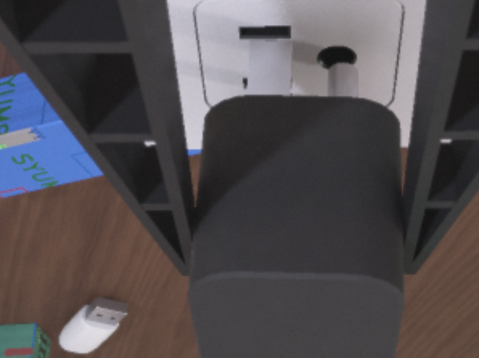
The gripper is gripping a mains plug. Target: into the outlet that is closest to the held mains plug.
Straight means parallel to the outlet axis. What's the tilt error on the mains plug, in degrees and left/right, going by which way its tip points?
2° right
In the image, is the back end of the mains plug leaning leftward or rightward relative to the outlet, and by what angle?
Leftward, 2°
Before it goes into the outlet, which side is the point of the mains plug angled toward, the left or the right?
It's angled toward the right.
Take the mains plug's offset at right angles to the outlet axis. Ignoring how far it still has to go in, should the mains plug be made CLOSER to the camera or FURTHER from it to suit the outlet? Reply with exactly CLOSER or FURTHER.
CLOSER
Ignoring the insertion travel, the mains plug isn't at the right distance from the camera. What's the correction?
Bring it closer to the camera.
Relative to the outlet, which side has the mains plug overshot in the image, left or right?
Right
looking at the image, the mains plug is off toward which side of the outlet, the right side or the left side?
the right side
